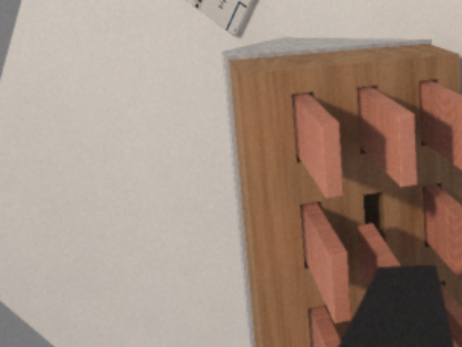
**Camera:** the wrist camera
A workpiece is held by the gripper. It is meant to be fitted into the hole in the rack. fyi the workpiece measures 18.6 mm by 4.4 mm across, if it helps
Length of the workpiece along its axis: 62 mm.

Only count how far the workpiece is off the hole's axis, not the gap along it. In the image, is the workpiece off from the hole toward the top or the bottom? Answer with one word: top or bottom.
bottom

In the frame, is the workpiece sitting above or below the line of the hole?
Below

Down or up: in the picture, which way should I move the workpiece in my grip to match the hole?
up

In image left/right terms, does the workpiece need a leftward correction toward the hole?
No

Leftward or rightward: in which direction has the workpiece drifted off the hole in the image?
Leftward

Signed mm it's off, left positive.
5 mm
